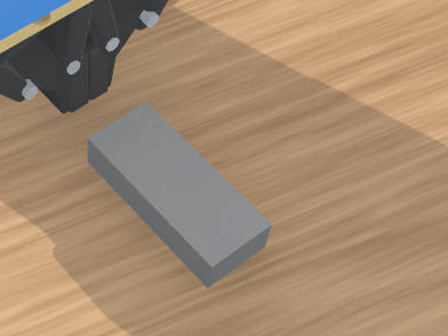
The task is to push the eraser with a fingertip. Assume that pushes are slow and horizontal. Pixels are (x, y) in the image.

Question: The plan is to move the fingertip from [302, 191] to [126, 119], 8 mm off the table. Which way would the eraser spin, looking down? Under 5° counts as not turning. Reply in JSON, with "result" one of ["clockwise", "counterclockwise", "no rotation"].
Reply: {"result": "counterclockwise"}
